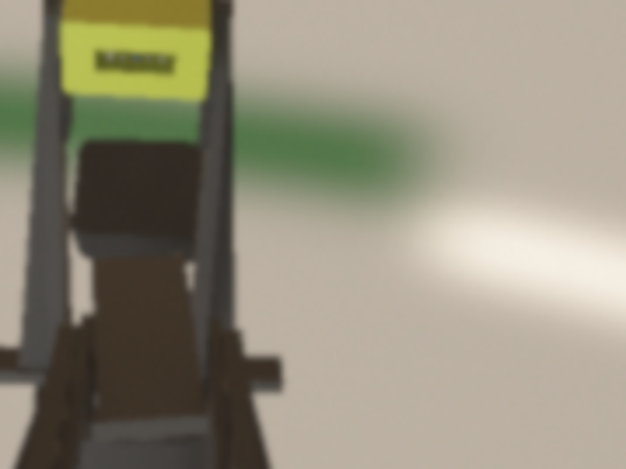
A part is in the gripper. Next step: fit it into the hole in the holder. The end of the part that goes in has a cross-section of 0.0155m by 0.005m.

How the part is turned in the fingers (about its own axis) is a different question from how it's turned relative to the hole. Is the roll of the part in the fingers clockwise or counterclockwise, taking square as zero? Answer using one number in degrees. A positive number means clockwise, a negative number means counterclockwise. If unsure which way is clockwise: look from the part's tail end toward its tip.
1
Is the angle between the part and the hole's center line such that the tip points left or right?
Left
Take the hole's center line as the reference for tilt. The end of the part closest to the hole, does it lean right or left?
It leans left.
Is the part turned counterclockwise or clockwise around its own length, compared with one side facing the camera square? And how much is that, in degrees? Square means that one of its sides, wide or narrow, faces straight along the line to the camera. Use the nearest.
Clockwise, 5°
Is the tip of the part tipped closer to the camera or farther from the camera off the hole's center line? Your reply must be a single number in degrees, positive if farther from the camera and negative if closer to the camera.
0
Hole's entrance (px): (135, 62)
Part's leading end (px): (137, 264)
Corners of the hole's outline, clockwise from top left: (94, 49), (176, 54), (174, 75), (94, 71)
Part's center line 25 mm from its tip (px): (149, 400)
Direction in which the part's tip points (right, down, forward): [-0.12, -0.74, 0.66]
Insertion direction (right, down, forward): [0.00, -0.74, 0.68]
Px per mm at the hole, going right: 5.0
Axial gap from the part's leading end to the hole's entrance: 49.8 mm
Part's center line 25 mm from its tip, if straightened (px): (129, 400)
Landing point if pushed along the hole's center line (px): (149, 64)
